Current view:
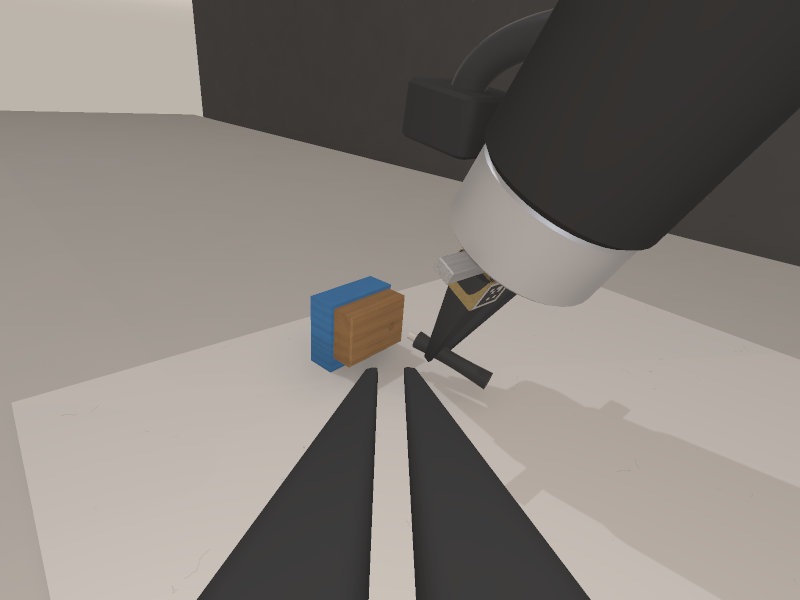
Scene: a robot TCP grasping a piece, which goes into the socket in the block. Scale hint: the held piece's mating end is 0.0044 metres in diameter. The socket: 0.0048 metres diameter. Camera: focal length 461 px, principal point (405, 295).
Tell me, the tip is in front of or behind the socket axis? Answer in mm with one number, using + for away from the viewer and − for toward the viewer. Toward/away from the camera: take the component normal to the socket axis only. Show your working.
Tip at (409, 334), socket at (391, 326)
Gap along the axis ≈ 12.0 mm
Pushed straight in, it lands at (392, 326)
Its miss has a component of 1.2 px away from the viewer
Scale that way ≈ 1.05 px/mm
Offset = 1.2 / 1.05 = 1.1 mm
=> 1.1
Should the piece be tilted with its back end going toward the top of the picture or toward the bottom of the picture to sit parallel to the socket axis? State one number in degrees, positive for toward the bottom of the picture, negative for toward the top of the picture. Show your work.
Tip at (409, 334)
30 mm back along its center line: (458, 363)
If it were straight, that would be at (455, 357)
The difference has a component of 4.4 px toward the bottom of the picture
At about 2.0 px/mm, that's 4.4 / 2.0 = 2.2 mm
Its back end leans asin(2.2 / 30) = 4° that way, so its tip points toward the top of the picture
=> -4
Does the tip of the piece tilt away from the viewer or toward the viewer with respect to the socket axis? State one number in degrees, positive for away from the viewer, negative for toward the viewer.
-17
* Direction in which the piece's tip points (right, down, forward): [-0.83, -0.46, 0.31]
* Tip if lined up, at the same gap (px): (408, 334)
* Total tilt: 18°
